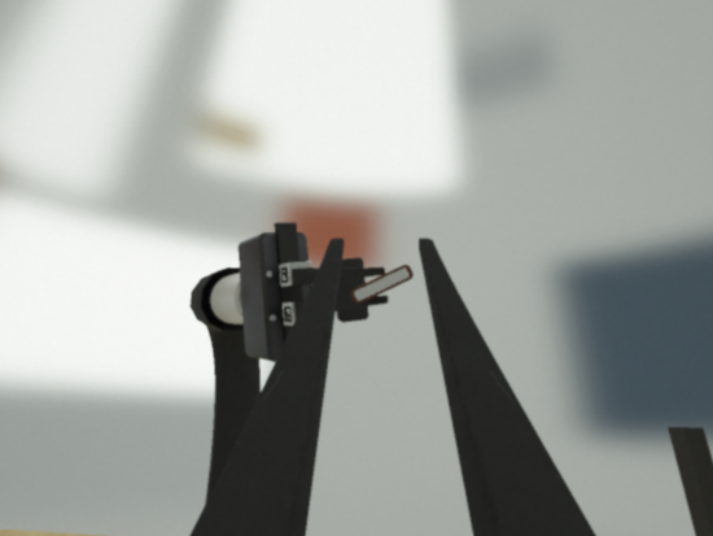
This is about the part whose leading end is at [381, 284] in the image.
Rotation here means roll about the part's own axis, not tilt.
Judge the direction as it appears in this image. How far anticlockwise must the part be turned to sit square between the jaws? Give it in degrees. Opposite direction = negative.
-19
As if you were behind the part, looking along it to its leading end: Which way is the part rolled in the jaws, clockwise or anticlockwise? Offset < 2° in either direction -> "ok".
Clockwise
